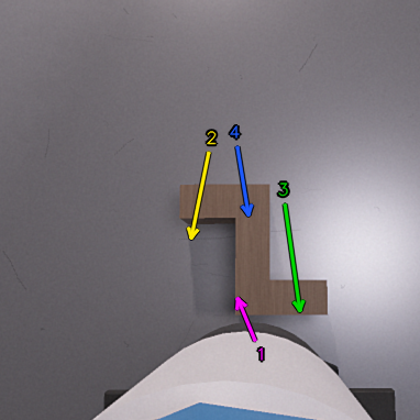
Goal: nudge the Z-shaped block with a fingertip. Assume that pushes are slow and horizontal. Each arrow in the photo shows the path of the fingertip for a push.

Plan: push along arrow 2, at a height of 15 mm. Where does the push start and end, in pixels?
From (208, 152) to (191, 237)

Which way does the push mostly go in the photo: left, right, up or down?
down

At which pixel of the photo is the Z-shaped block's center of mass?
(253, 250)

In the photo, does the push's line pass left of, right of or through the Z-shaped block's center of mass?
Left of it

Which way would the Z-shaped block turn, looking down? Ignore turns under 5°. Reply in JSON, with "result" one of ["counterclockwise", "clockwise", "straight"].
{"result": "counterclockwise"}
